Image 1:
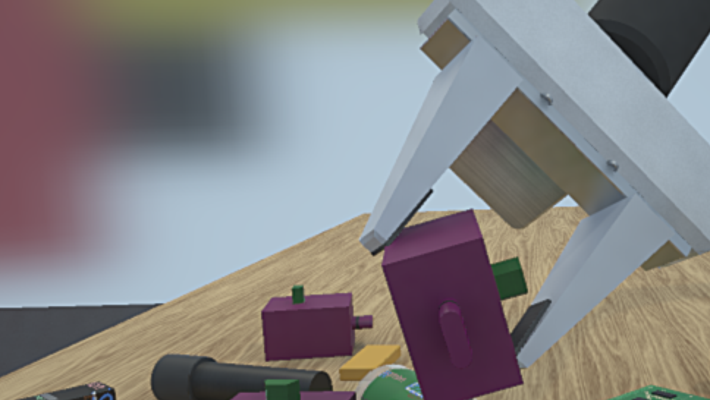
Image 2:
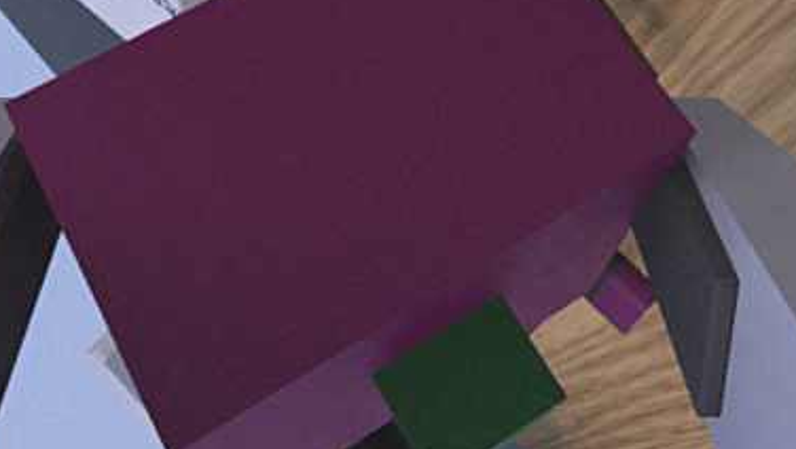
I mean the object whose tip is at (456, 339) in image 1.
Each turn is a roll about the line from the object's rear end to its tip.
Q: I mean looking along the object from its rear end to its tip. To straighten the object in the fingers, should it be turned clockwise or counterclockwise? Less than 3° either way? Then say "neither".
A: Clockwise
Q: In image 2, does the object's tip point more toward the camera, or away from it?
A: Away
